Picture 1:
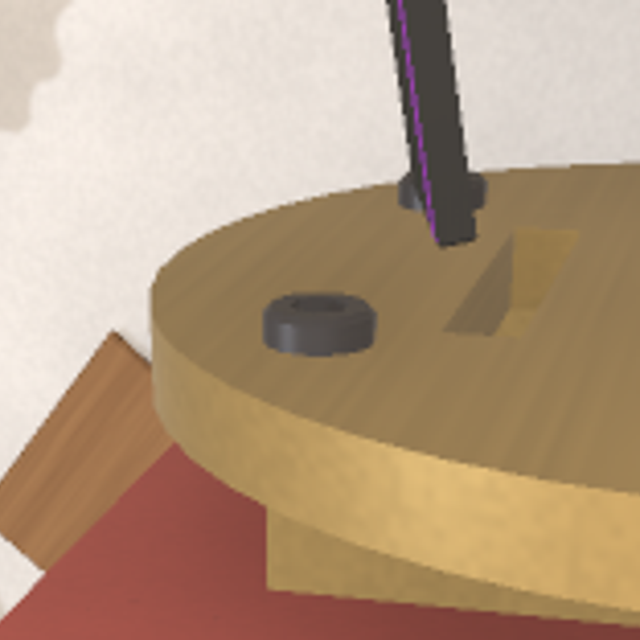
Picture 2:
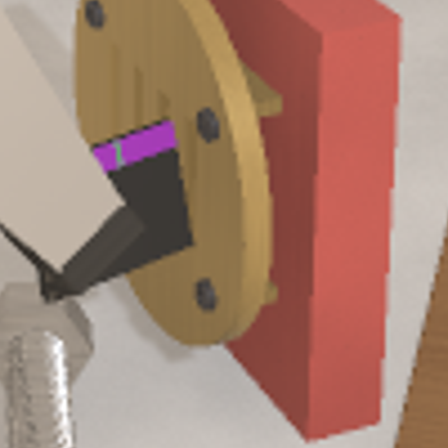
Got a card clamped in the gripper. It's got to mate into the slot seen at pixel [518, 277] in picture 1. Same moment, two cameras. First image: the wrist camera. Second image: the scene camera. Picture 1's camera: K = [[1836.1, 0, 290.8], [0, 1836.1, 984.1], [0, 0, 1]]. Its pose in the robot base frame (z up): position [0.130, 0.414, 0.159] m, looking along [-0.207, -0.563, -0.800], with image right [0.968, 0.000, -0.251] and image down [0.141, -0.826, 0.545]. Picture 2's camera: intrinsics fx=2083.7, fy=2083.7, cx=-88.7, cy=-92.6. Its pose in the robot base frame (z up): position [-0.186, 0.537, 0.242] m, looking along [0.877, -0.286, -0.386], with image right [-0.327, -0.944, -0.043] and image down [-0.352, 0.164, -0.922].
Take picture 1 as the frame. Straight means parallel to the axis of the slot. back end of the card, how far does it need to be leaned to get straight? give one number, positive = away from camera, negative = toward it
-3°
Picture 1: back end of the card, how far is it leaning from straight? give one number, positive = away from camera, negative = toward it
+3°
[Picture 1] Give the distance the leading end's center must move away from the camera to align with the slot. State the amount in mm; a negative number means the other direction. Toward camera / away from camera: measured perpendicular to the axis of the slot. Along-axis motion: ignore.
+3
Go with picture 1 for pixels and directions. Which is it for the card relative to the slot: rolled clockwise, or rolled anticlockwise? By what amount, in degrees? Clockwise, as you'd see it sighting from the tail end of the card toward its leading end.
Anticlockwise, 15°
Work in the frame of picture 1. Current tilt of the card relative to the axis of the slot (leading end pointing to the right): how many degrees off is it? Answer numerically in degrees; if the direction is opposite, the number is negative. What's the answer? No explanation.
+11
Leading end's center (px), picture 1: (442, 212)
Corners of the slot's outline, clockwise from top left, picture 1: (515, 227), (582, 231), (521, 337), (440, 332)
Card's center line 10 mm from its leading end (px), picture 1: (415, 18)
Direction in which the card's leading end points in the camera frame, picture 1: [0.19, 0.85, 0.49]
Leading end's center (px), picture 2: (180, 181)
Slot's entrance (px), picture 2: (190, 183)
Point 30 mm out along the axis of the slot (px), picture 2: (39, 216)
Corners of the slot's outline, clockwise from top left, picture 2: (185, 114), (196, 125), (195, 250), (184, 238)
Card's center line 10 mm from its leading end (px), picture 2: (135, 199)
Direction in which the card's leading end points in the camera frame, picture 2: [0.86, -0.25, 0.45]
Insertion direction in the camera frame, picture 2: [0.94, -0.16, 0.29]
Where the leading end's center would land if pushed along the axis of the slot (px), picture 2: (200, 177)
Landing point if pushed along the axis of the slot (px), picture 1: (439, 286)
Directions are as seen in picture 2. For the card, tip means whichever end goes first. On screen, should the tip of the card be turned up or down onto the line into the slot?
down
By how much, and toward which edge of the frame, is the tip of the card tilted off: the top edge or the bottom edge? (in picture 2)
7° toward the top edge
